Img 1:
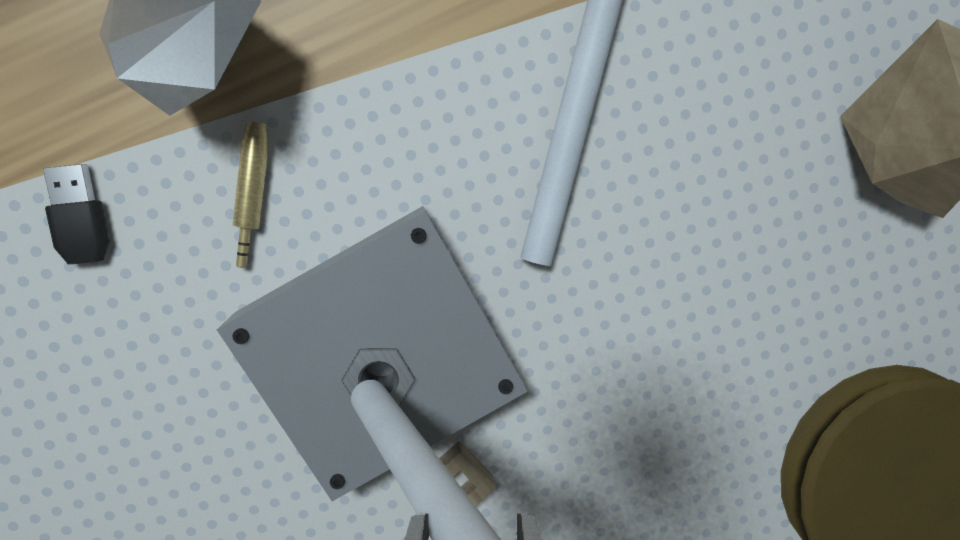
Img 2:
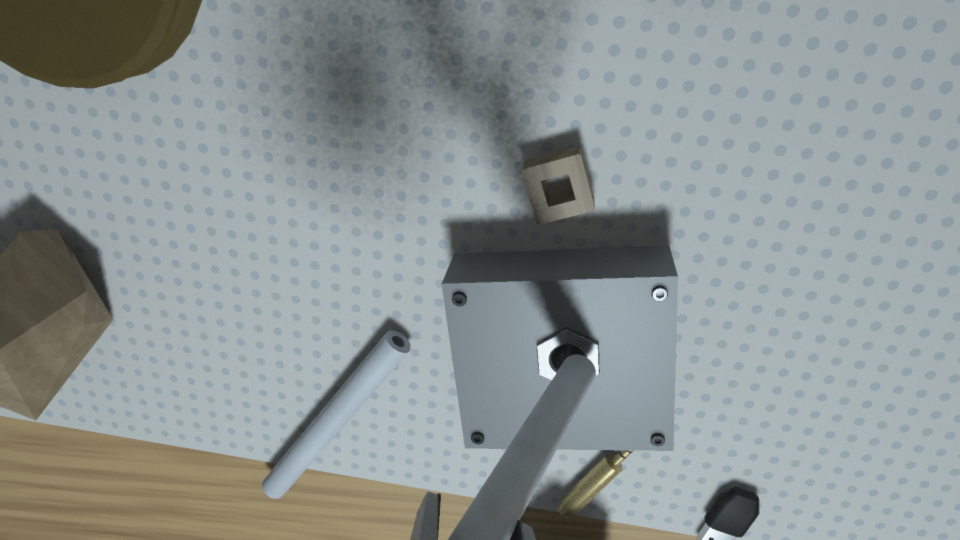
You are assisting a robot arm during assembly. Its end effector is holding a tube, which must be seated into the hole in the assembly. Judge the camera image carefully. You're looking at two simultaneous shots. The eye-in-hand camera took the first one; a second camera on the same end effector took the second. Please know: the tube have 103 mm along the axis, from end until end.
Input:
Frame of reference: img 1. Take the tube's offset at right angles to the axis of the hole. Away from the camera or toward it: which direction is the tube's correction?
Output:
Toward the camera.

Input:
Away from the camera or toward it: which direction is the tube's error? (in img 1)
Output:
Away from the camera.

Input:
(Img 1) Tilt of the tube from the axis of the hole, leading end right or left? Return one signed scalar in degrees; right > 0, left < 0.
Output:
-16

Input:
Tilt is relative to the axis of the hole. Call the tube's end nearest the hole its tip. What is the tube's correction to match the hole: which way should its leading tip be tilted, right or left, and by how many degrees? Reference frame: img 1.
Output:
Right, 16 degrees

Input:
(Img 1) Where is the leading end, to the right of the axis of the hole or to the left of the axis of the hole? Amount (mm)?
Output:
Left, 2.3 mm

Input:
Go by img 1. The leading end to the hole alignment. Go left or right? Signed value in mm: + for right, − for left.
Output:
2.3

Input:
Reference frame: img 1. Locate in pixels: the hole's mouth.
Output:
(378, 380)

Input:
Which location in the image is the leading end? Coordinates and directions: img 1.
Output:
(368, 397)

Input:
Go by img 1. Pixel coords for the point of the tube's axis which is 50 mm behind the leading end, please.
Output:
(415, 466)

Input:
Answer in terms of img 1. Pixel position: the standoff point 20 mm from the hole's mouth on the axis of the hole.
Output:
(375, 403)

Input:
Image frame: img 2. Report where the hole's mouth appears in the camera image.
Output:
(568, 360)

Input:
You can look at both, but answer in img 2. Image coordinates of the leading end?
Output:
(578, 370)

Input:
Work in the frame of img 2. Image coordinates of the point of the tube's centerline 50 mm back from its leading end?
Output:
(530, 453)

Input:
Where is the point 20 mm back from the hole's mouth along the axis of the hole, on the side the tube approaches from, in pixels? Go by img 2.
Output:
(566, 396)

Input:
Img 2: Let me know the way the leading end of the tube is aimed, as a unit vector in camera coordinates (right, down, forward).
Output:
[0.39, -0.31, 0.87]

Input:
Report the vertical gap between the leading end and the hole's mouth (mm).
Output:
7.5 mm

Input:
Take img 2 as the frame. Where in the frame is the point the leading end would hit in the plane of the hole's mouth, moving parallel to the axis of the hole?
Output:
(579, 357)

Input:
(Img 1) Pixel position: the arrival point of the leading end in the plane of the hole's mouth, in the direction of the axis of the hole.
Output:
(370, 388)

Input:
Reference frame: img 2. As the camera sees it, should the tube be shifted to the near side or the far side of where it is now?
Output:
the far side

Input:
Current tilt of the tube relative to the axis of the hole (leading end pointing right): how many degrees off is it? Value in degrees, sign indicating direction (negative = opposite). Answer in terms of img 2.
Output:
14

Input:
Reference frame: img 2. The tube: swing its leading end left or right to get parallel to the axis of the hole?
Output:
Left
